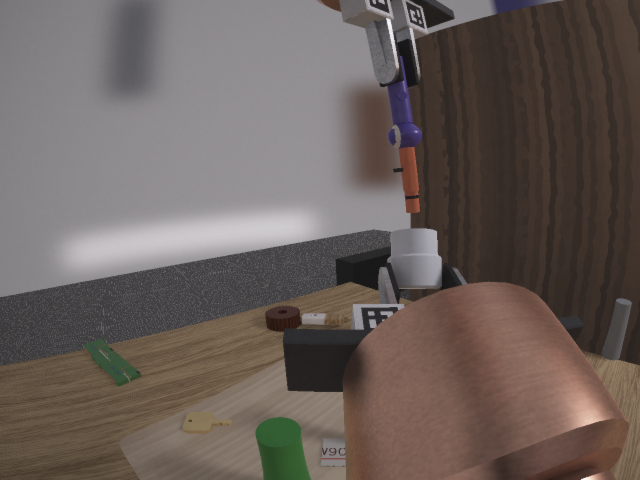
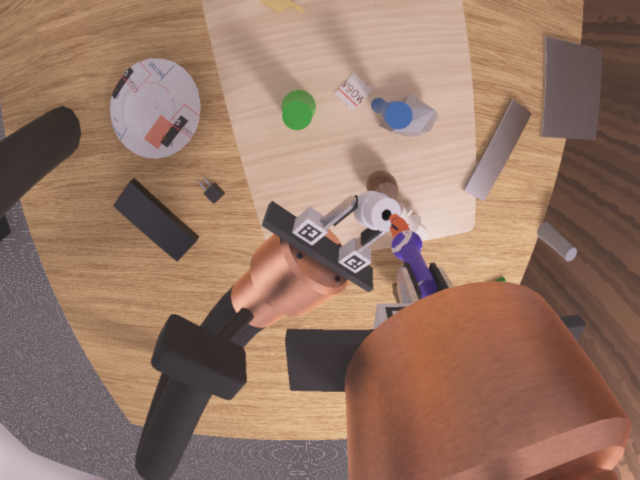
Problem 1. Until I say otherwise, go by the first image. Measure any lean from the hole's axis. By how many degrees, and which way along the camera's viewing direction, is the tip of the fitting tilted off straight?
22° away from the camera

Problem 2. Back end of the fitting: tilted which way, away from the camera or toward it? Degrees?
Toward the camera, 22°

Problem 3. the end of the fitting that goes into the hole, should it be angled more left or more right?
left

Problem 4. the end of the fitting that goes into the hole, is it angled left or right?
right
